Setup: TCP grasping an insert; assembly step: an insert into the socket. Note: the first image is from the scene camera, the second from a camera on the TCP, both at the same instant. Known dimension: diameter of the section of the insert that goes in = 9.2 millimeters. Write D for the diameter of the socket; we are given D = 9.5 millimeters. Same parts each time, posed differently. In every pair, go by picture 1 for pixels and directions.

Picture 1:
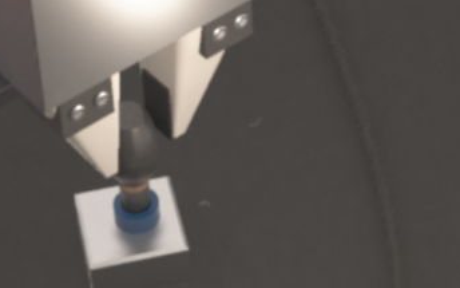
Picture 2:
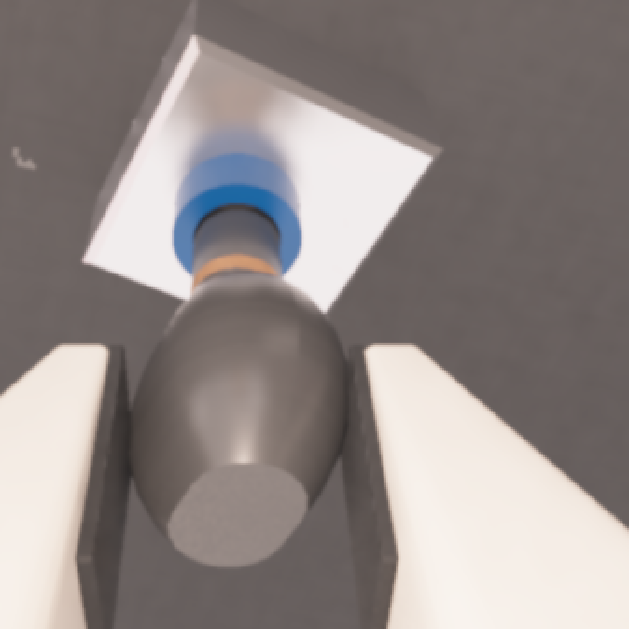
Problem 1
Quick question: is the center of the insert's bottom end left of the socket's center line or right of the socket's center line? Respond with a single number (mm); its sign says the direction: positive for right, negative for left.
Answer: 0

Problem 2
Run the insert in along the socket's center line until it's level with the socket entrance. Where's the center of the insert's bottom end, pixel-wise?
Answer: [136, 202]

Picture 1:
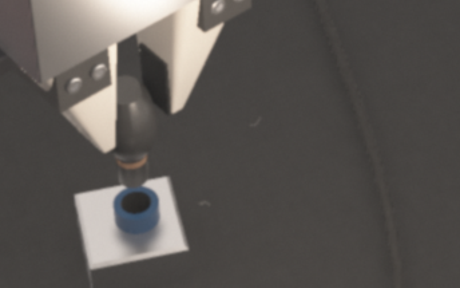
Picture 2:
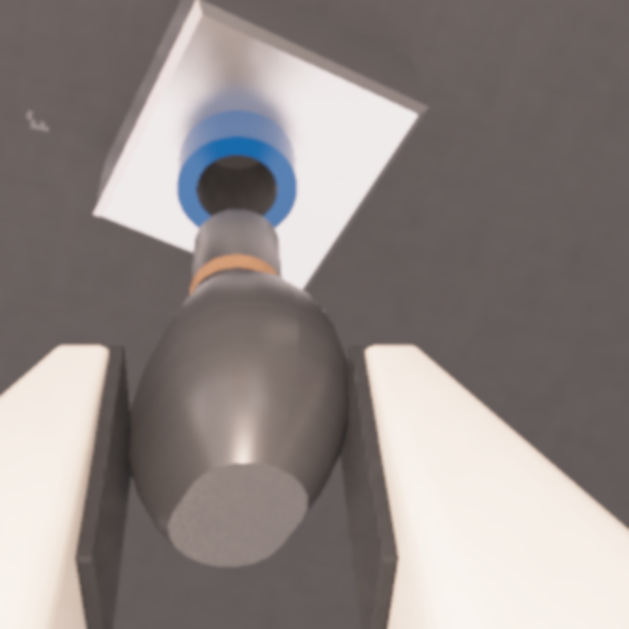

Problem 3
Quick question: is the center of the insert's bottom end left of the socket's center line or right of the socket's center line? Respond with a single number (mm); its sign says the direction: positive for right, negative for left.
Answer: 0

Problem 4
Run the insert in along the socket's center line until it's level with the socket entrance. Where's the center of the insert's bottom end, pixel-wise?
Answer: [135, 202]

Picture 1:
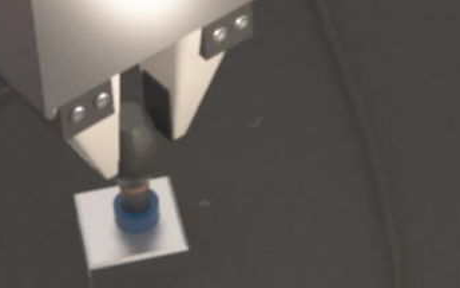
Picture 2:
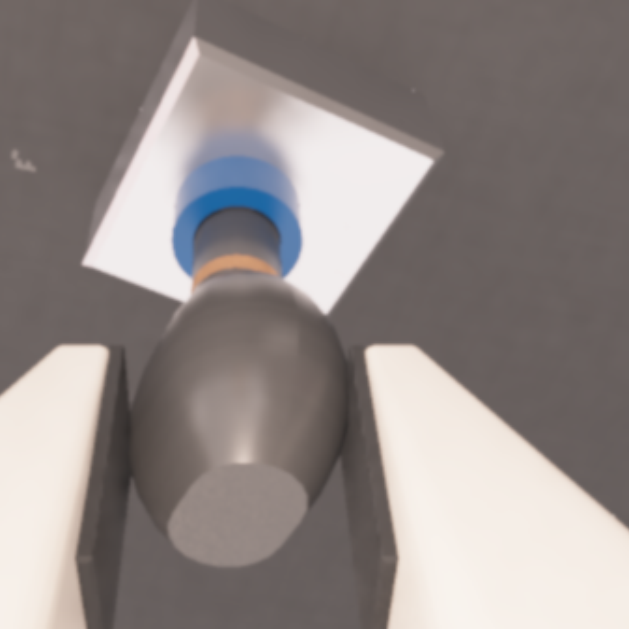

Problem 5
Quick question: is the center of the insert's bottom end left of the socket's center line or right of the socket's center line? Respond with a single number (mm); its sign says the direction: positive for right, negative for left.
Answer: 0

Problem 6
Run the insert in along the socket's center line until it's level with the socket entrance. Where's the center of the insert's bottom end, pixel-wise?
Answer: [135, 202]

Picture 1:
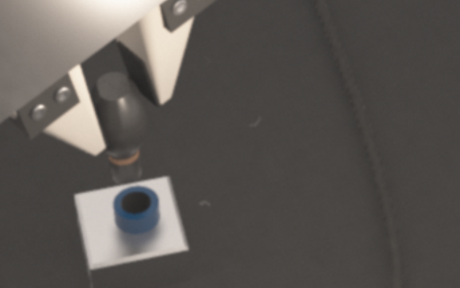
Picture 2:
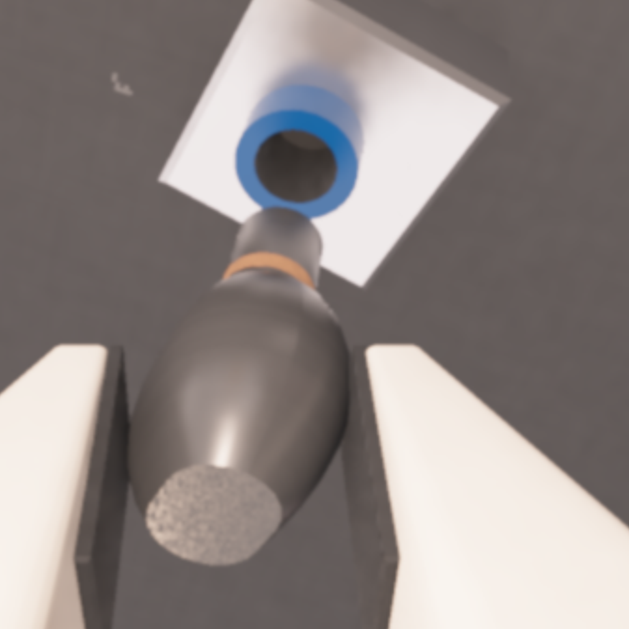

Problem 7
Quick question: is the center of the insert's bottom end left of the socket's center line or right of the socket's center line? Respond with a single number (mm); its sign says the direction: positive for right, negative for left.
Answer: -2

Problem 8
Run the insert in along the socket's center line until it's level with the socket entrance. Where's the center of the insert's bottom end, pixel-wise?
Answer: [128, 196]

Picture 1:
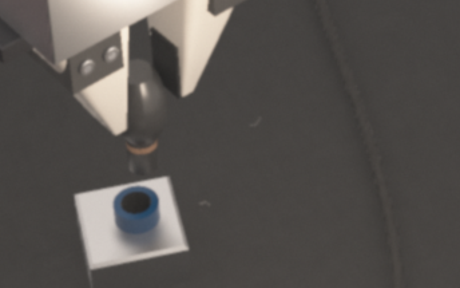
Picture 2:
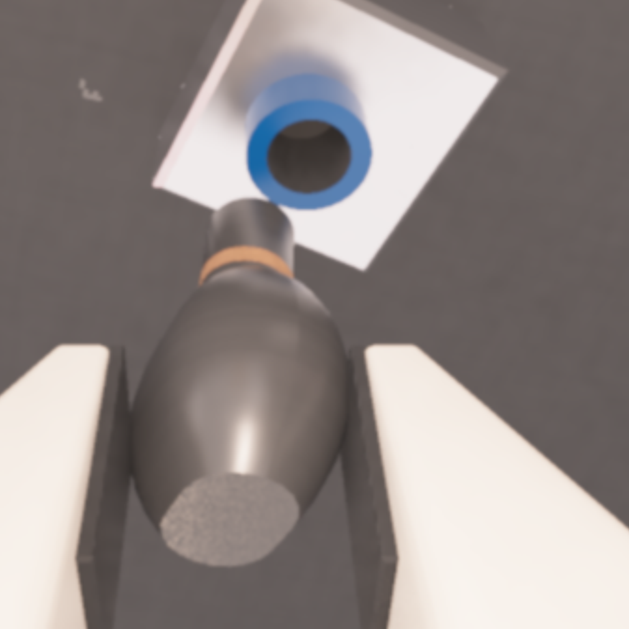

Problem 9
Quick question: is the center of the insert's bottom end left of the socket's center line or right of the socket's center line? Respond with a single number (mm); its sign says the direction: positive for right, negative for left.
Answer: 3

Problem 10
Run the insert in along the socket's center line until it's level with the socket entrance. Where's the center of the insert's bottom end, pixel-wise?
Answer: [145, 185]

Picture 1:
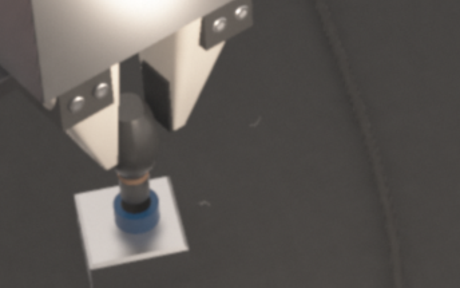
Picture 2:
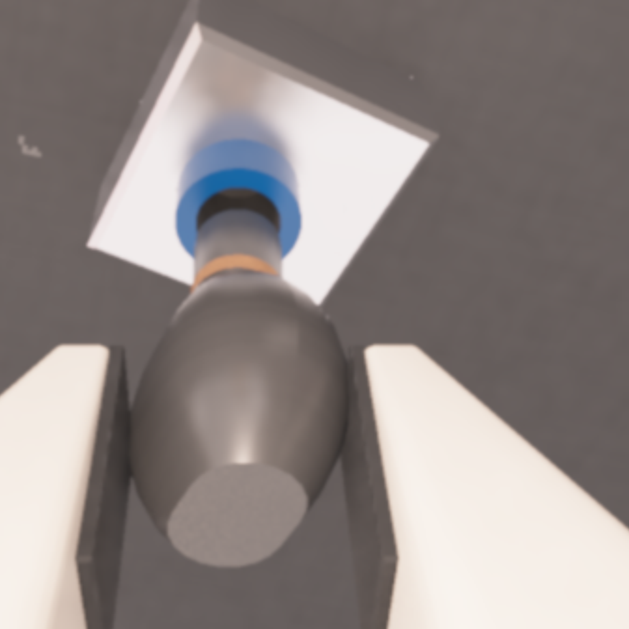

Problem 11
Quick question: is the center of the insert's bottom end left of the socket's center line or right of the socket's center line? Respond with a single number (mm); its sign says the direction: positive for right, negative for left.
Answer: 0

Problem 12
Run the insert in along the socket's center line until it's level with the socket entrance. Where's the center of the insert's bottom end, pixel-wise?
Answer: [136, 202]
